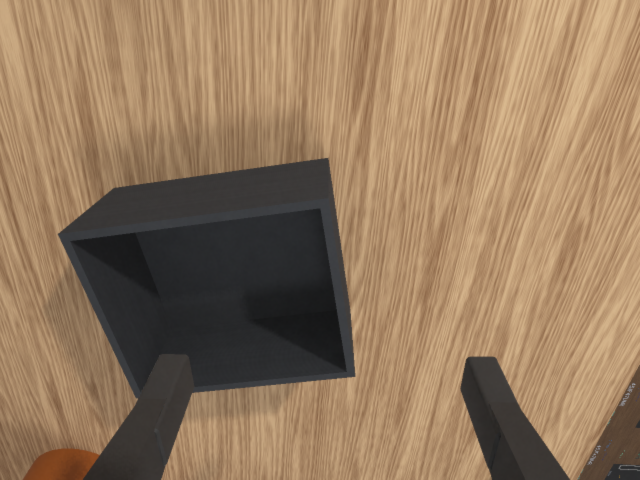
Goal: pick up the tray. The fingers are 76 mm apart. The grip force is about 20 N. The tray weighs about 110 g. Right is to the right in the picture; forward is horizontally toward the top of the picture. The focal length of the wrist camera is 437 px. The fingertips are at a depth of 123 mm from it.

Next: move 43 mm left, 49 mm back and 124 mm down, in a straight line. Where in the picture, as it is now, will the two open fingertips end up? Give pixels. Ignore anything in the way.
[189, 278] and [318, 279]

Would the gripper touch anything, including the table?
Yes
